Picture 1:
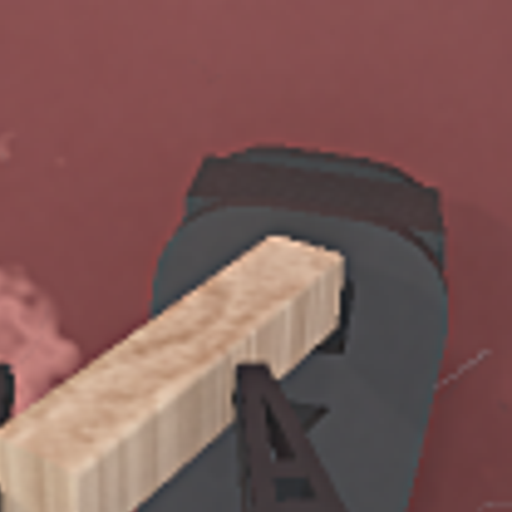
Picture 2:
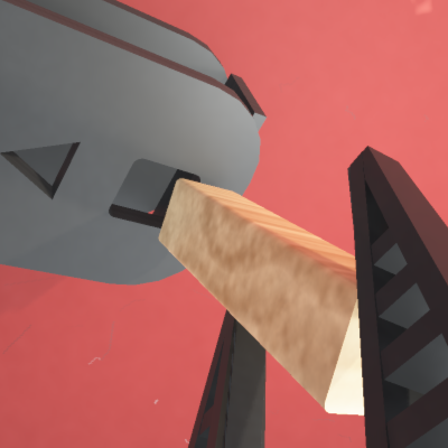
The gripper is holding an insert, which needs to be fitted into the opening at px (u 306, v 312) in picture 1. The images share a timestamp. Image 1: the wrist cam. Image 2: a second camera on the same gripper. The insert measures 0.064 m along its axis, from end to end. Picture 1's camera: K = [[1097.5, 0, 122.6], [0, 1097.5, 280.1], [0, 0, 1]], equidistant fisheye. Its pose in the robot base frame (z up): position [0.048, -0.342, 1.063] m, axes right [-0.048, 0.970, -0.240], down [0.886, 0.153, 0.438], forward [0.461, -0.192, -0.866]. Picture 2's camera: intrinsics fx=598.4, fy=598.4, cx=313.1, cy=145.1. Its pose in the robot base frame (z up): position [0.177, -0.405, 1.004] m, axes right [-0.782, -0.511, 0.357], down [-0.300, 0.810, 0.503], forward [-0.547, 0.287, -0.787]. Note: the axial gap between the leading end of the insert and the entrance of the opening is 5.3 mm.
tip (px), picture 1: (303, 282)
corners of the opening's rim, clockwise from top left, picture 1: (268, 266), (356, 279), (343, 356), (258, 342)
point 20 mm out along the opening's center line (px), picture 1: (293, 374)
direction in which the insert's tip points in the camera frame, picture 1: [0.60, -0.39, 0.70]
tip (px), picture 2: (198, 216)
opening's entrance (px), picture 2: (155, 195)
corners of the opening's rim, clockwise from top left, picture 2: (136, 156), (203, 176), (172, 231), (105, 215)
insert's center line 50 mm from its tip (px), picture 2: (323, 307)
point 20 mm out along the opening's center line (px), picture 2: (172, 260)
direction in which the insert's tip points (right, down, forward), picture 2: [-0.49, -0.13, 0.86]
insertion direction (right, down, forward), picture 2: [-0.36, -0.50, 0.79]
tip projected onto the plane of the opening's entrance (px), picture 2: (193, 201)
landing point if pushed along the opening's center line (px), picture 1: (306, 267)
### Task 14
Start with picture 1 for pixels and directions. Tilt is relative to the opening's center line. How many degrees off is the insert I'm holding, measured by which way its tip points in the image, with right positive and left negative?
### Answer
23°
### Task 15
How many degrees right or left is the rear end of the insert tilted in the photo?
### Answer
23° left.
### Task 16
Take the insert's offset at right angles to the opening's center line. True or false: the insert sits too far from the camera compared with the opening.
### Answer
False
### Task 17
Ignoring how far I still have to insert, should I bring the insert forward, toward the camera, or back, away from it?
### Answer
I should bring it back.
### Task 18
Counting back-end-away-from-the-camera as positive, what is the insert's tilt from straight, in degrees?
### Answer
5 degrees
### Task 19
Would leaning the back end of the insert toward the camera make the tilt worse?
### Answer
No
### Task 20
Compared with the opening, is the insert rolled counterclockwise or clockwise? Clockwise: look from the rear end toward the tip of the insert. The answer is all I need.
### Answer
counterclockwise
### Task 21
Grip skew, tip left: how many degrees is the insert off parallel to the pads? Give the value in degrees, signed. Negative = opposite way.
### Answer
-37
